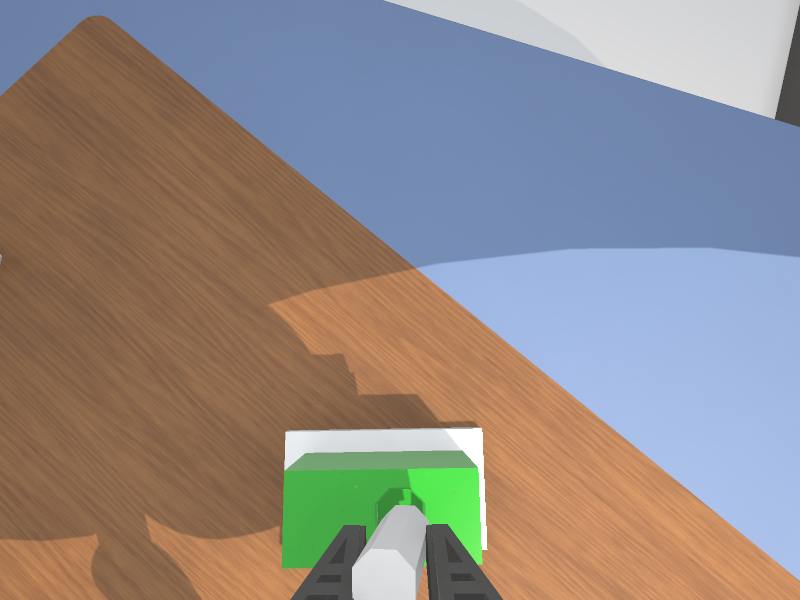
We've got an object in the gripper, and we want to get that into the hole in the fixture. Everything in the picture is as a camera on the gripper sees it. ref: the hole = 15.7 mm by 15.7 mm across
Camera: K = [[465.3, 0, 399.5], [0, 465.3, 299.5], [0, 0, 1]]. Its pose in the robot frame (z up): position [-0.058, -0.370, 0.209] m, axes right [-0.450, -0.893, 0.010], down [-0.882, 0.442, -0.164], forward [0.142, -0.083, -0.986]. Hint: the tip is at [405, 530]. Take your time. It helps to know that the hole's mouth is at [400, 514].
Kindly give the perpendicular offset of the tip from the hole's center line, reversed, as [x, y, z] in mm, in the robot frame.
[2.5, 0.5, 0.0]

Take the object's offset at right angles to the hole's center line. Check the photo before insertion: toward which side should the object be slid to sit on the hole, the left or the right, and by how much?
The left, 1.5 mm

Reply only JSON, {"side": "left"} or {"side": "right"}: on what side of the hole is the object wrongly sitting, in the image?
{"side": "right"}

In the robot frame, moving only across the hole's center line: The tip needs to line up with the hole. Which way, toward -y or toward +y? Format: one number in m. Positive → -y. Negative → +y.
-0.0005

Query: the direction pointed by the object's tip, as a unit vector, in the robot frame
[-0.07, -0.13, -0.99]

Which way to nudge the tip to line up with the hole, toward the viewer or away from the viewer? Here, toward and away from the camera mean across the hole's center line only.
Toward

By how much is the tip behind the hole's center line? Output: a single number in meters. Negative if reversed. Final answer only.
0.0020

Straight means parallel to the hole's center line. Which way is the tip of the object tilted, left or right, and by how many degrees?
Right, 8.7 degrees

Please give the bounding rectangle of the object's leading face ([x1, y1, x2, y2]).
[381, 505, 429, 556]

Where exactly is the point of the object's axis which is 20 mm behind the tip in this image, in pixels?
[395, 554]

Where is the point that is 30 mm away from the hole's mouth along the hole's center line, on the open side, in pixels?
[401, 546]

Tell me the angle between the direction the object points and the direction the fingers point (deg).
30.2

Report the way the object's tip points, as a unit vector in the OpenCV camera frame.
[0.14, 0.17, 0.98]

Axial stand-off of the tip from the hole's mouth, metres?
0.0103 m

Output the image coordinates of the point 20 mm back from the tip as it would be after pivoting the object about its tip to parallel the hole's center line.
[407, 554]

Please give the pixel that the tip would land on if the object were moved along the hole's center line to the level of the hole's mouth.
[404, 520]
